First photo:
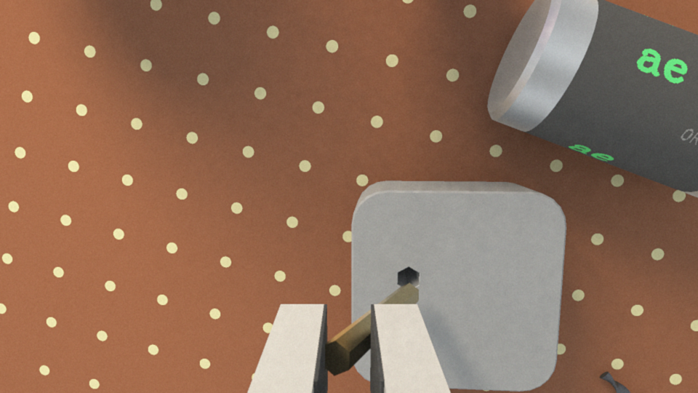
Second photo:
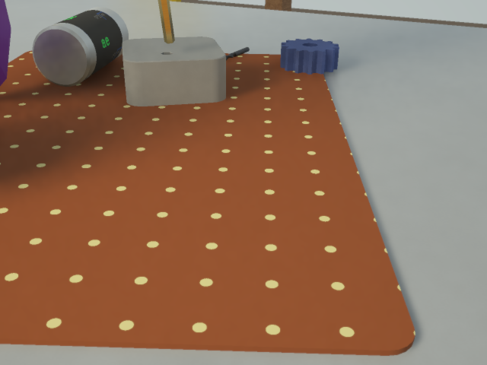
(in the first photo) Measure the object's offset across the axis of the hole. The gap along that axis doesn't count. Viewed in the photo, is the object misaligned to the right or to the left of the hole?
Left
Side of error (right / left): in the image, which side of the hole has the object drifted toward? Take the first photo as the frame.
Left
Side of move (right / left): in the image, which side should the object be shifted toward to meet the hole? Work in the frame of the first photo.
Right
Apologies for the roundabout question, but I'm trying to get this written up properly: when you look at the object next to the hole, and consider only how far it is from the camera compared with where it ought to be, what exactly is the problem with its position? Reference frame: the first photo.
It's too far from the camera
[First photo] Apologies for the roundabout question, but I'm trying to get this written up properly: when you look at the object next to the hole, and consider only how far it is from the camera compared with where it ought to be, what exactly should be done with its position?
Move it closer to the camera
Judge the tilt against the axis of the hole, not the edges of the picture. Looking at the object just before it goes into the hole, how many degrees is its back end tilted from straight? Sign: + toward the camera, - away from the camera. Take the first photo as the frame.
+10°
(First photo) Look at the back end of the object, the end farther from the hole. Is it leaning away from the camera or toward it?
Toward it
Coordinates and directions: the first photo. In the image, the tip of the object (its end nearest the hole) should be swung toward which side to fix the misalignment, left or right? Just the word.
left
